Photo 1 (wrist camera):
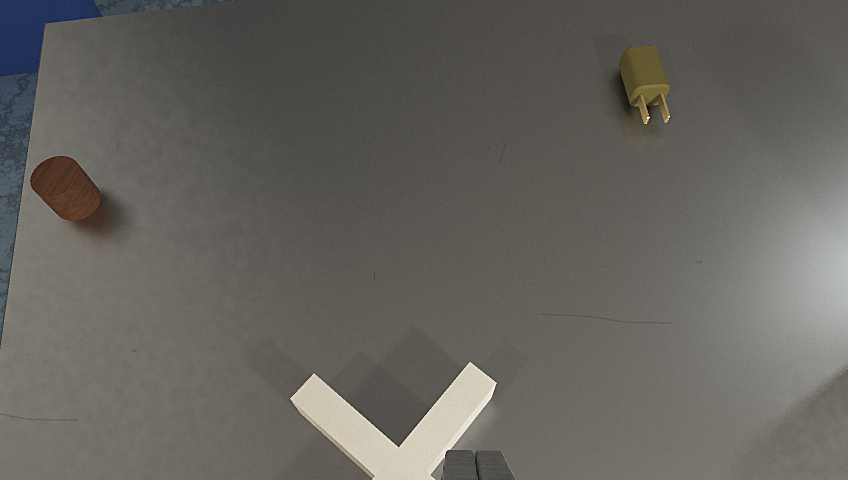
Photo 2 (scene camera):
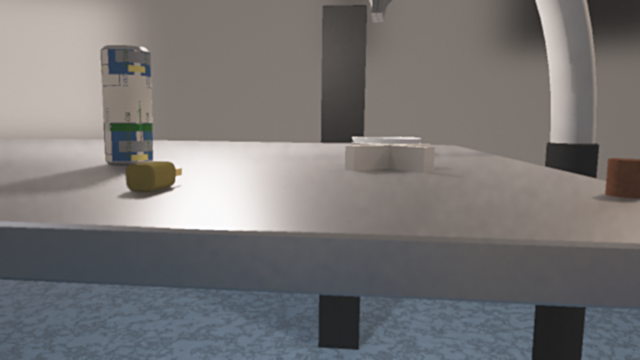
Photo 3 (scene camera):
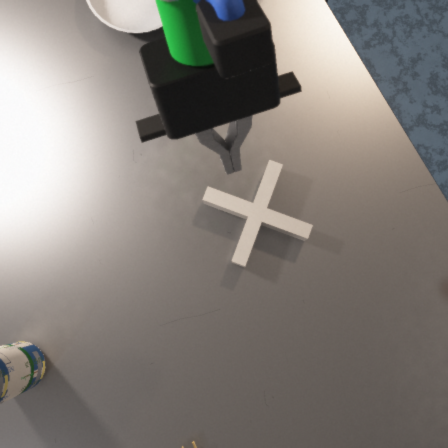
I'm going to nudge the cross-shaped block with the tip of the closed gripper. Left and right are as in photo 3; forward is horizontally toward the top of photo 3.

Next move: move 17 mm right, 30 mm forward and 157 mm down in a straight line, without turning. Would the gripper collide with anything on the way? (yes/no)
no
